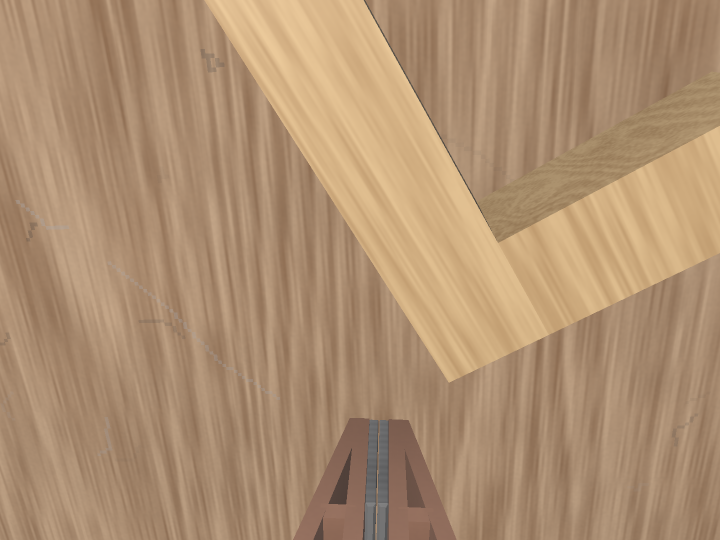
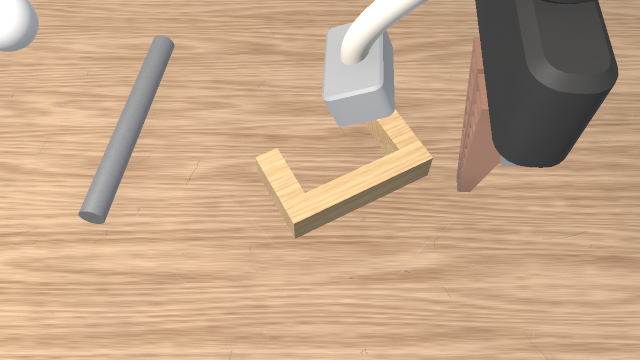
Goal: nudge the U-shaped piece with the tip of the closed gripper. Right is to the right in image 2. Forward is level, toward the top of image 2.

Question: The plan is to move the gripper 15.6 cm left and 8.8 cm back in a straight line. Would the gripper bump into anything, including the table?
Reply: No
